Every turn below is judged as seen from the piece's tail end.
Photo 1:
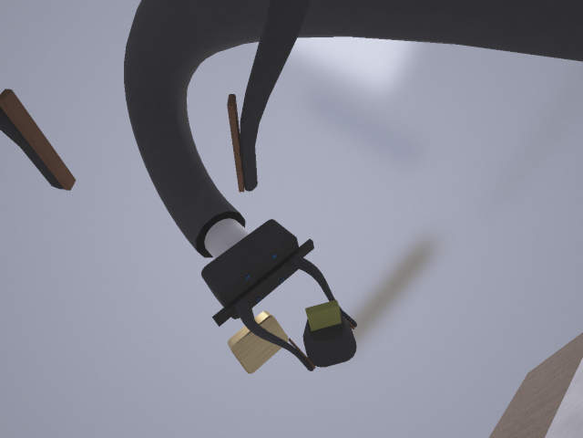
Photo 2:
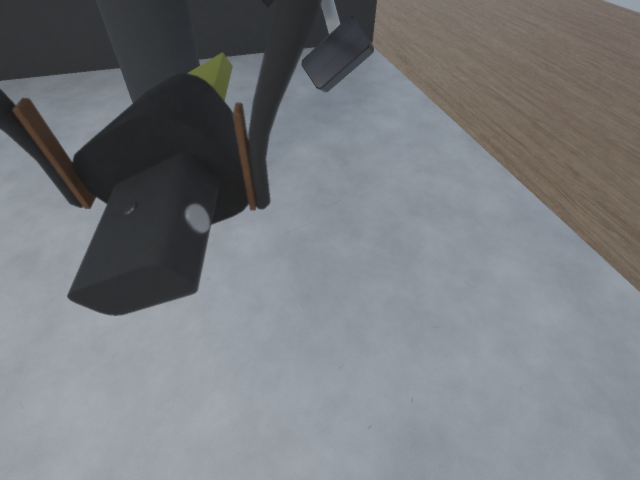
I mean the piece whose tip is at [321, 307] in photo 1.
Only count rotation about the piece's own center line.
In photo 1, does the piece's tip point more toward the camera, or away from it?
Toward

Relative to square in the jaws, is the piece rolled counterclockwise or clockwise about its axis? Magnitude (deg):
29 degrees counterclockwise
